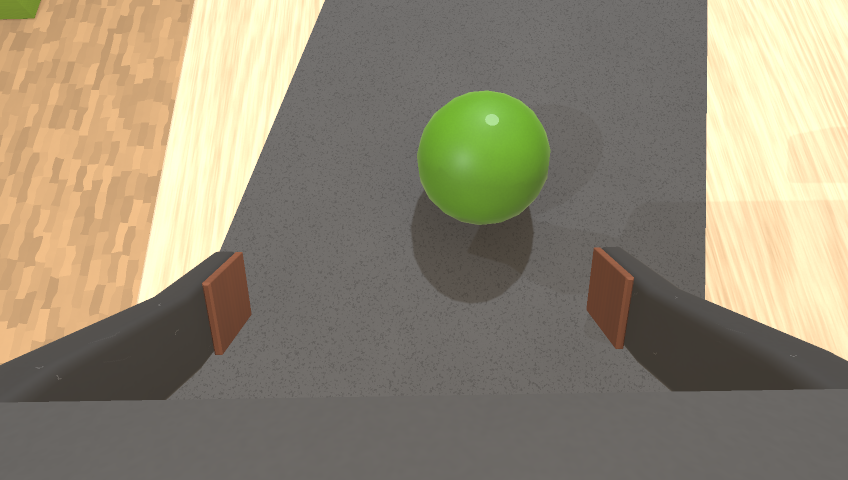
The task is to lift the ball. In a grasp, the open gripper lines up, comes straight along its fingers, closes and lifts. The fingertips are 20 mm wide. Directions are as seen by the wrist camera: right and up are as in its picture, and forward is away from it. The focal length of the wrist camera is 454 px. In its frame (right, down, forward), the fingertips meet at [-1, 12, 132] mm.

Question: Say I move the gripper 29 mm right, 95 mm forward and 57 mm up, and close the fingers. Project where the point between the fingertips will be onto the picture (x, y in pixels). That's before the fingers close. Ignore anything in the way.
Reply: [479, 150]

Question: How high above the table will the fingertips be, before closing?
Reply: 27 mm

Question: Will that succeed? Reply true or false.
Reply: true

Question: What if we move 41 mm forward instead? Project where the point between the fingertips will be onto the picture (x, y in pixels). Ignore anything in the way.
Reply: [420, 271]

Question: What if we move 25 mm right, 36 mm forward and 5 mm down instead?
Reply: [487, 284]

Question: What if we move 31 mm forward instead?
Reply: [420, 273]

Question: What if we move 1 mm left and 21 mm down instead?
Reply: [414, 354]

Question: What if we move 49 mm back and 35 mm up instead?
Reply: [416, 111]

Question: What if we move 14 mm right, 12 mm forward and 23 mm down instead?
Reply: [465, 352]

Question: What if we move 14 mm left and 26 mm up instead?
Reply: [369, 191]

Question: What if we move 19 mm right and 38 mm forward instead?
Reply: [471, 272]
